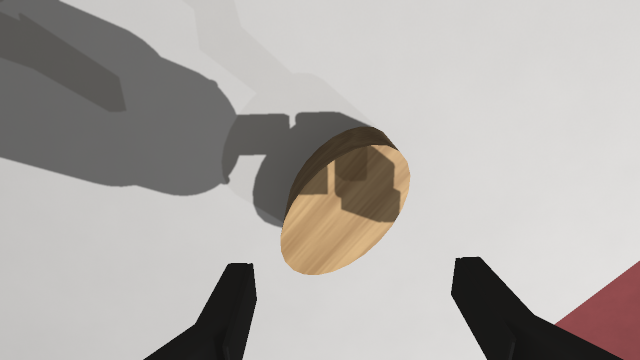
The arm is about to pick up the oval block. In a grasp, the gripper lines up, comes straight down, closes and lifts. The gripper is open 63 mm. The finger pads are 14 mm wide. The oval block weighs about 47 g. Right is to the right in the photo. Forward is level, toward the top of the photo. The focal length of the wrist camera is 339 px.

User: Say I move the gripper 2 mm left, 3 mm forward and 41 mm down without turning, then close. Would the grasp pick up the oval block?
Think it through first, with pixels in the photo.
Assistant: Open fingertips: (266, 215) and (412, 211)
Their height above the table: 31 mm
Way in: clear.
The fingers overlap it by 4 mm from their tips.
Width at the pads: 51 mm
Once gripped, the pads press on it about 15° from head-on.
Weight: about 47 g
Center of mass: (340, 197), 1 mm horizontally from the middle of where it's gripped
The pads can hold that.
Answer: Yes.

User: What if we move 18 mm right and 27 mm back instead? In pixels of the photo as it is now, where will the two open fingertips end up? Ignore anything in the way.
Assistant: (311, 345) and (492, 340)

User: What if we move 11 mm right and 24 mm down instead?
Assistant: (294, 242) and (457, 238)
